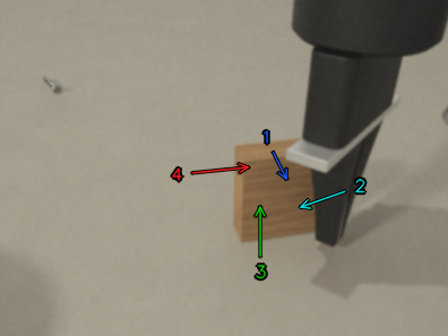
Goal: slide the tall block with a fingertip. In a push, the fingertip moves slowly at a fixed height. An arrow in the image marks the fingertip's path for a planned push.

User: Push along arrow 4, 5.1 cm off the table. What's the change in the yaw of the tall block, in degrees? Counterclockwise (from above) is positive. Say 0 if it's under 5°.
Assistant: 0
